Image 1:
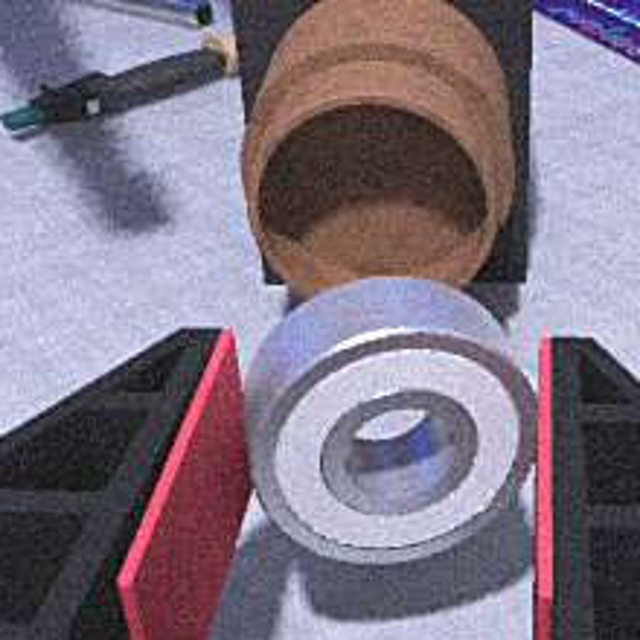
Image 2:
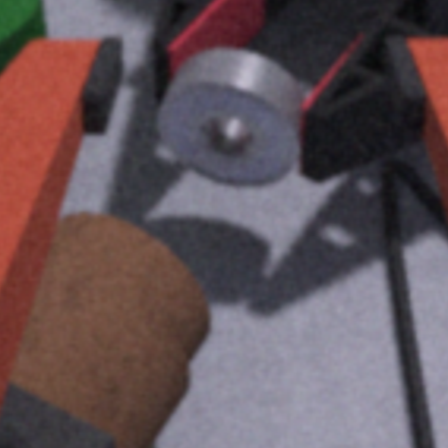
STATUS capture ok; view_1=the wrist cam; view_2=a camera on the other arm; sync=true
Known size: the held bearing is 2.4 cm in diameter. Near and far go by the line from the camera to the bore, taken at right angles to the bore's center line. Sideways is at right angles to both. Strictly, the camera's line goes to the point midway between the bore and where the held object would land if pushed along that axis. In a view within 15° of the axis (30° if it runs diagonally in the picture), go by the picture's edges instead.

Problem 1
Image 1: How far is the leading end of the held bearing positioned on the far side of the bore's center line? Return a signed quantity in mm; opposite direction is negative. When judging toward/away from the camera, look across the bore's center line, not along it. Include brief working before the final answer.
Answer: Image 1: leading end at (381, 397), bore at (373, 213)
Image 2: leading end at (227, 137), bore at (131, 281)
Let g be the gap along the axis, d the offset away from image 1's camera, and s the offset to the right in image 1
s ≈ 2.8 mm
In image 1 it looks 15.6 mm out along the axis: 0.45 g + 0.89 d - 0.02 s = 15.6
In image 2 it looks 27.6 mm out along the axis: 0.88 g - 0.4 d - 0.26 s = 27.6
Solving: g = 32.7 mm, d = 1.1 mm
Answer: 1.1
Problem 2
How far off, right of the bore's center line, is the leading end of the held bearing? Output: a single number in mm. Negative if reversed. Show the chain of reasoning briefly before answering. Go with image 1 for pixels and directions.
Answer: Leading end at (381, 397), bore at (373, 213)
Gap along the axis ≈ 32.8 mm
Pushed straight in, it lands at (398, 224)
Its miss has a component of 25.9 px right
Scale that way ≈ 9.23 px/mm
Offset = 25.9 / 9.23 = 2.8 mm
Answer: 2.8
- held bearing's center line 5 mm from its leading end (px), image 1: (393, 431)
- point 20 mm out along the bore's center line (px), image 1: (360, 308)
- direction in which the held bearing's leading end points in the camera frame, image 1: [-0.27, -0.56, 0.79]
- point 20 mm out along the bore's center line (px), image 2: (201, 189)
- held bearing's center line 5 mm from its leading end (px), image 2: (236, 116)
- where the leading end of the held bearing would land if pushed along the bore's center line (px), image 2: (116, 279)
